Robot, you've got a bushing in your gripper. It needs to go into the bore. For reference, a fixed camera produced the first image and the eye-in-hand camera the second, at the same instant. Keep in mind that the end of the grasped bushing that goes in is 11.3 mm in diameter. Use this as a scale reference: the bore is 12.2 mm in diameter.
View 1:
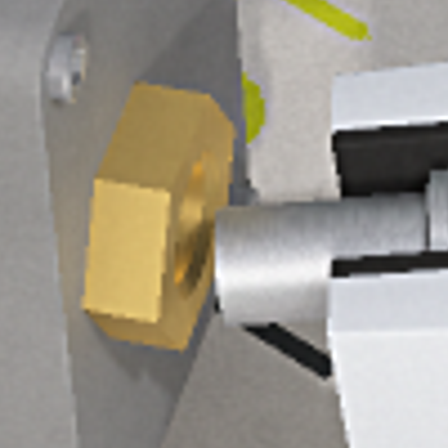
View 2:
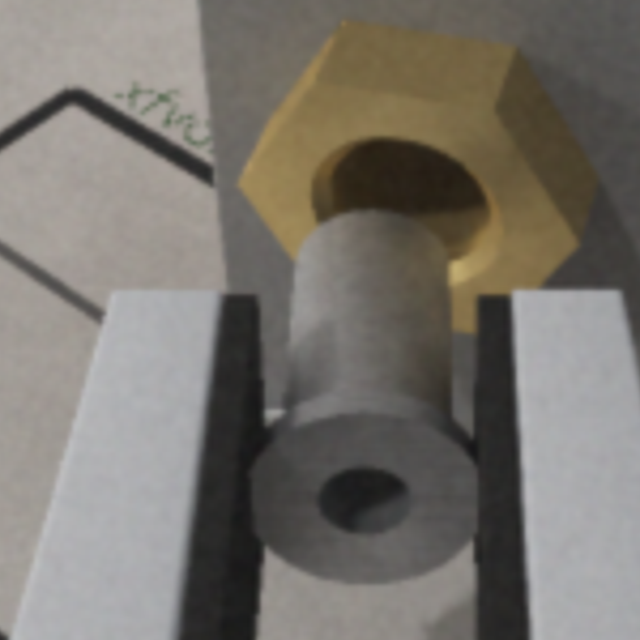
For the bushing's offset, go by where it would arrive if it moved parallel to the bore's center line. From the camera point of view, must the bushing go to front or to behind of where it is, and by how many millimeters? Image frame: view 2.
To front, 4 mm
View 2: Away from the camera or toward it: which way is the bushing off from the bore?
away
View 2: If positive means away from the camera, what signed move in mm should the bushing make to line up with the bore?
-4 mm
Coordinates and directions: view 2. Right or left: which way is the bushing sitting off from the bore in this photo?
left
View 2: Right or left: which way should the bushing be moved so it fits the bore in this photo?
right
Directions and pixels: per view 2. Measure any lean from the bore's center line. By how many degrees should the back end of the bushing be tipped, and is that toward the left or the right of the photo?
13°, toward the left.
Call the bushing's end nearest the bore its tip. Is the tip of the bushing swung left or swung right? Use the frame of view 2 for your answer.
It's swung left.
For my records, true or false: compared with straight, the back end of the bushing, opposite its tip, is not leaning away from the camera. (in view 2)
True
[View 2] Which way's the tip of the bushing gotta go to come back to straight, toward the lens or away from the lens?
Toward
